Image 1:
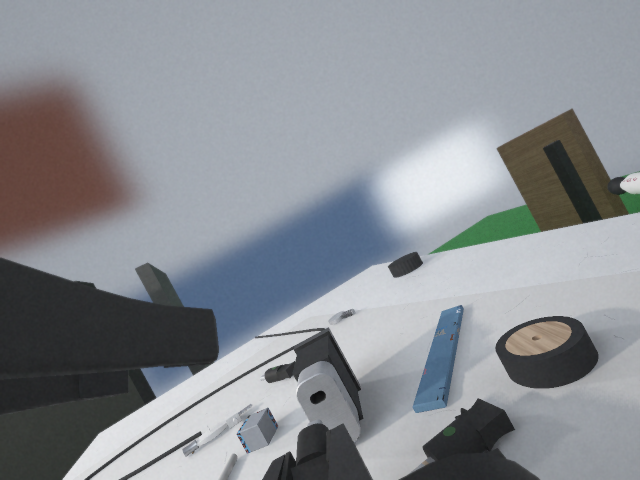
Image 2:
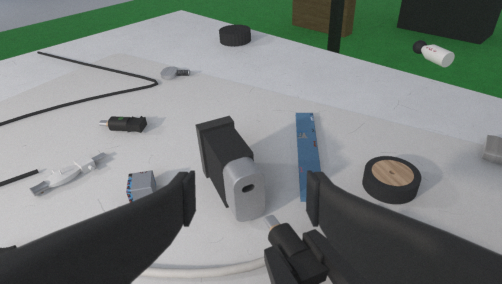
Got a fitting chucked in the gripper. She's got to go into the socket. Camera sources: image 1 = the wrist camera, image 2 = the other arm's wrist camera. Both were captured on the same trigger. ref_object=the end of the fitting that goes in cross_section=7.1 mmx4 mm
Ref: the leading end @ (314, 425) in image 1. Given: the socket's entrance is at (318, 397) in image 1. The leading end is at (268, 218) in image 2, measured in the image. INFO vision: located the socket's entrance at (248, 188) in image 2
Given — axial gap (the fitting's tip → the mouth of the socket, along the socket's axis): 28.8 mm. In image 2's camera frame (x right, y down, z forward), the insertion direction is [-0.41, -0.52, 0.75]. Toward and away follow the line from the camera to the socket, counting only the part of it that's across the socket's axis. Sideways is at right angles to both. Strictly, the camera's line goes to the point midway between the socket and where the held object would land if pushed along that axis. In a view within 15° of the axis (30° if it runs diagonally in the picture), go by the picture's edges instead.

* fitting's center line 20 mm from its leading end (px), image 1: (315, 453)
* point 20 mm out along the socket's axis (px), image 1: (317, 417)
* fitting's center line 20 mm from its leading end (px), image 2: (287, 243)
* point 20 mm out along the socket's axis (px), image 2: (262, 209)
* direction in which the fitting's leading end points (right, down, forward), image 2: [-0.45, -0.51, 0.74]
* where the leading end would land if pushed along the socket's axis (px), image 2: (247, 186)
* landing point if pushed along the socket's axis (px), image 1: (316, 394)
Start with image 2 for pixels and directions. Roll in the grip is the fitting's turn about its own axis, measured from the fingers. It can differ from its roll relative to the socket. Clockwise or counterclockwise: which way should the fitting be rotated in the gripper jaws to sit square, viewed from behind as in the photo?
Counterclockwise
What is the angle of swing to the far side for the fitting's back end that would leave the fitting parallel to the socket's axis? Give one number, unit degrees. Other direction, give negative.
-1.2
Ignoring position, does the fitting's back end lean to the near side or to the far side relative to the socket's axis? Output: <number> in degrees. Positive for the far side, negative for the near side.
1.2
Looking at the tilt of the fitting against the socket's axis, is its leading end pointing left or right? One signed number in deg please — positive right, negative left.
-2.2
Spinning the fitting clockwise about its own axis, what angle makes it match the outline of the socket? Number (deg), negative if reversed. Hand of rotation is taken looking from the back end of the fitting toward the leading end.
-6.3
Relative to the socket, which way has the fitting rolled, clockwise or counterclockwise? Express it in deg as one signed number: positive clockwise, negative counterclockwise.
6.3
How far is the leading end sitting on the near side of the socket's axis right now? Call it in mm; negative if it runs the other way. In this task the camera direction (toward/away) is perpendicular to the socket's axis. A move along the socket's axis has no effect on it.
1.7
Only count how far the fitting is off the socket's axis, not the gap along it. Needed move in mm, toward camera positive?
-1.7 mm
